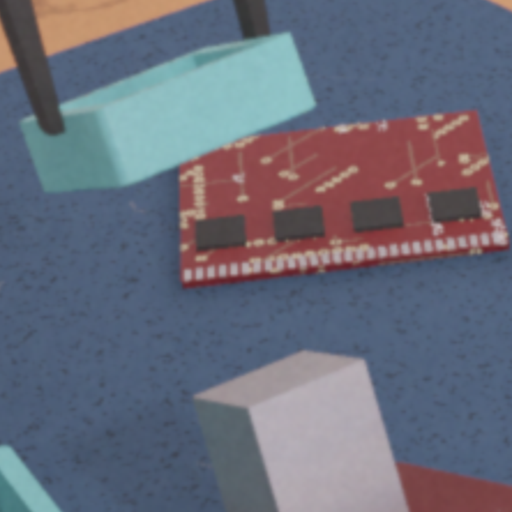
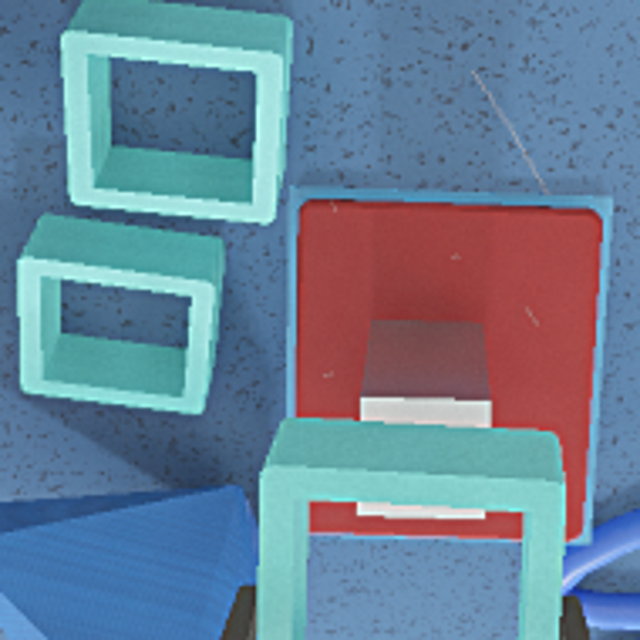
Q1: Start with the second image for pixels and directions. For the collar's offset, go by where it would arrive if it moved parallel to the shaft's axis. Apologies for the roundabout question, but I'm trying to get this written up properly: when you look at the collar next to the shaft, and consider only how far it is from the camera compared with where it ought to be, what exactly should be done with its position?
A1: Move it farther from the camera

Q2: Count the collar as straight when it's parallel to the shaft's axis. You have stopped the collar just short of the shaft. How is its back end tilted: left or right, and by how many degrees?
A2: Left, 2°

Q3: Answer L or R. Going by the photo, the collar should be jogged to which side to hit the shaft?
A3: R

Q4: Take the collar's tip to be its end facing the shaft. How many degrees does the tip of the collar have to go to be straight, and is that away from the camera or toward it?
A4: 3°, toward the camera

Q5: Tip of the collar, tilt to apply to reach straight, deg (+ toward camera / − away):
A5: 3°

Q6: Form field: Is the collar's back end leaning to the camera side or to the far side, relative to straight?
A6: The back end leans 3° to the camera side.
